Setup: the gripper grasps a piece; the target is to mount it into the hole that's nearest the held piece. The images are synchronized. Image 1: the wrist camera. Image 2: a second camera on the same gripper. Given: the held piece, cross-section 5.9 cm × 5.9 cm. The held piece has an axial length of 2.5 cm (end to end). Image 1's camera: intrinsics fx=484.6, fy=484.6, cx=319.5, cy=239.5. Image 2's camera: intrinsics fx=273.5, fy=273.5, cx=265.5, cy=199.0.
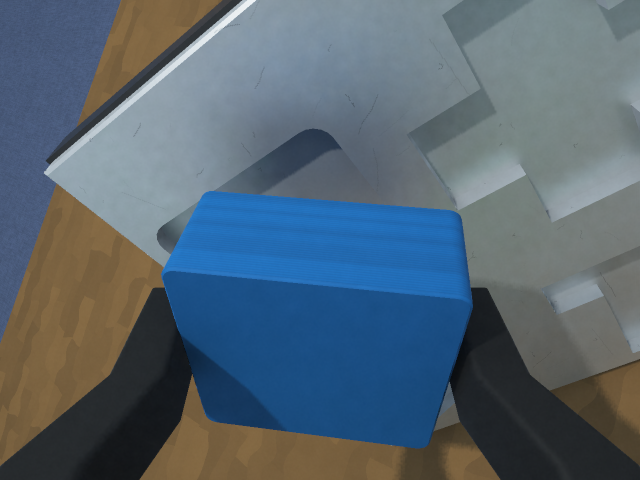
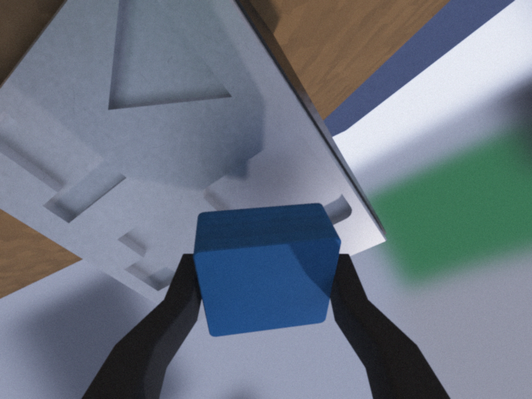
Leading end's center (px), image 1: [327, 289]
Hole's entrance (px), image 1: [296, 252]
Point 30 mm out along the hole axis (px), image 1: [293, 324]
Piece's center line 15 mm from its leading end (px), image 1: [319, 335]
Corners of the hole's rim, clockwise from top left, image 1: [147, 235], [318, 119], [435, 268], [280, 343]
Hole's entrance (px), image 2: [279, 203]
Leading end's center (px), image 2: [262, 252]
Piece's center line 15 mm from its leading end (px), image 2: [266, 274]
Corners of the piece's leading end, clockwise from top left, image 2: [196, 211], [323, 201], [312, 283], [211, 294]
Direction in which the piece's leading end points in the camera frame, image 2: [-0.13, -0.55, 0.82]
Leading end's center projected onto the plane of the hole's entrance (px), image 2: [263, 218]
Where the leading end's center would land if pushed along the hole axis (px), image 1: [325, 224]
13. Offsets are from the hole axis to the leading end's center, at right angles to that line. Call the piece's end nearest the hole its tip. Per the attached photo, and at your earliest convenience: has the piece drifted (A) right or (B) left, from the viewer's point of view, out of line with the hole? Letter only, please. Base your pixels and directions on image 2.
B
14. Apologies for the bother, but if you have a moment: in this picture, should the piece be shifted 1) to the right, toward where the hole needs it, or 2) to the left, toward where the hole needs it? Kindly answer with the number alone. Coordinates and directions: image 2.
1
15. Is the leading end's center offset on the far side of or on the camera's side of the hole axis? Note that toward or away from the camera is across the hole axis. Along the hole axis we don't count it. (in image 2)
Far side
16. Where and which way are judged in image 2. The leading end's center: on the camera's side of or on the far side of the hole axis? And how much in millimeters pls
11 mm to the far side
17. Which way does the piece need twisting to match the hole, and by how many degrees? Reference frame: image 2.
Counterclockwise, 35.9°
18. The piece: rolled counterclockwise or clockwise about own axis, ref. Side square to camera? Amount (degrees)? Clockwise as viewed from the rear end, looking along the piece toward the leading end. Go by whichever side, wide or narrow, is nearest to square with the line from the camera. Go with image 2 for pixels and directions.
6.5 degrees clockwise
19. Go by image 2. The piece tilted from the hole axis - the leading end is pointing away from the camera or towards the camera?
Away
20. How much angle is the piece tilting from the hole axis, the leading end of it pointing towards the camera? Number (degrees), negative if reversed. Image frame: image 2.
-2.3
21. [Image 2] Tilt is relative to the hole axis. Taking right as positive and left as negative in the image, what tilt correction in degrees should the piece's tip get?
8.4°
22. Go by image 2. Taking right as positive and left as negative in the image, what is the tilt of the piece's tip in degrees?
-8.4°
